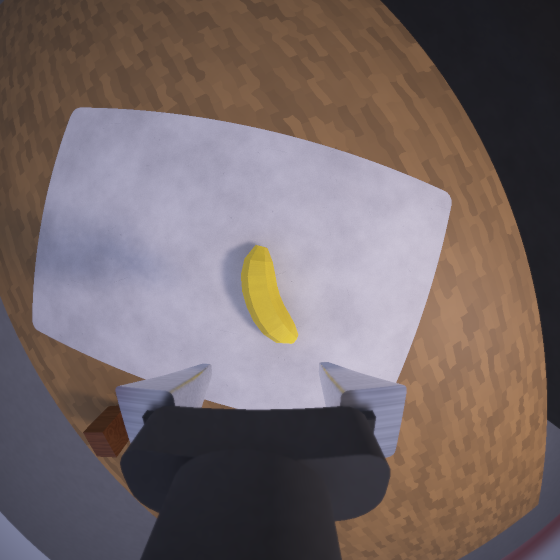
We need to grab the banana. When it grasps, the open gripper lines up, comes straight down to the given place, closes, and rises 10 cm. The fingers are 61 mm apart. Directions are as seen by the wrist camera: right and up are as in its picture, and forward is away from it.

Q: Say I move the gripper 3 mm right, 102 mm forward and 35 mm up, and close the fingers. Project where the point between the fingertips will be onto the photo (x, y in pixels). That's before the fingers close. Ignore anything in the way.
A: [273, 297]

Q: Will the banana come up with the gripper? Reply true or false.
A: true
